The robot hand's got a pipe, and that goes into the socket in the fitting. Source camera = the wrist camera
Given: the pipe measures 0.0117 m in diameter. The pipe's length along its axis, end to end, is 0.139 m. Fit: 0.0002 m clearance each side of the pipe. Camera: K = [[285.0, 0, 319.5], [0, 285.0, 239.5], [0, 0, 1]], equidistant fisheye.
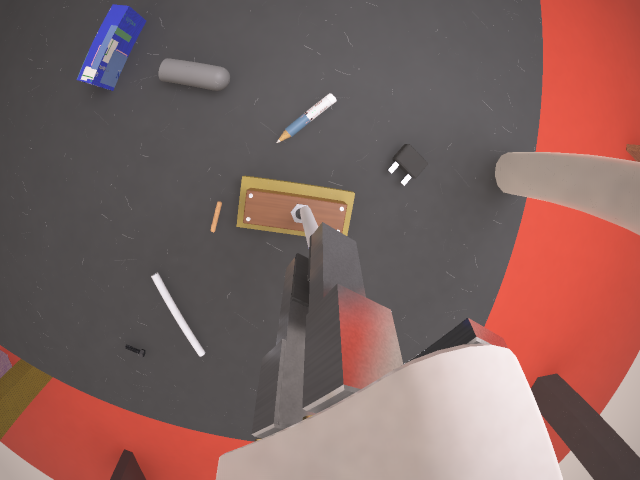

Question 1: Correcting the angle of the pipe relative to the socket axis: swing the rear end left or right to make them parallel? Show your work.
Tip at (305, 211)
50 mm back along its center line: (309, 223)
If it were straight, that would be at (306, 221)
The difference has a component of 2.7 px right
At about 1.17 px/mm, that's 2.7 / 1.17 = 2.3 mm
Its rear end leans asin(2.3 / 50) = 3° that way, so its tip points left
Answer: Left
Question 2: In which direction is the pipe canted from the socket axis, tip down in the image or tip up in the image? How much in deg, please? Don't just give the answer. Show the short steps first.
Tip at (305, 211)
50 mm back along its center line: (309, 223)
If it were straight, that would be at (306, 221)
The difference has a component of 2.7 px down in the image
At about 1.15 px/mm, that's 2.7 / 1.15 = 2.3 mm
Its rear end leans asin(2.3 / 50) = 3° that way, so its tip points up in the image
Answer: 3° up
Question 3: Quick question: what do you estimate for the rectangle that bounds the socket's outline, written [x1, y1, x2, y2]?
[295, 208, 307, 219]
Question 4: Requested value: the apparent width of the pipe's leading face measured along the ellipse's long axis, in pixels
11
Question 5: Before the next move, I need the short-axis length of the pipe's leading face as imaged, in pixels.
11
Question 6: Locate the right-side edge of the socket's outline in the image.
(307, 213)
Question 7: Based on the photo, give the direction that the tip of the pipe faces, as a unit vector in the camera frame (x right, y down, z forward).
[-0.12, -0.31, 0.94]
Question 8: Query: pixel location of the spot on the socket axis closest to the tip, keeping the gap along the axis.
(301, 214)
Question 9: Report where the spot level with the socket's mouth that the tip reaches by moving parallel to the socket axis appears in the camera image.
(305, 211)
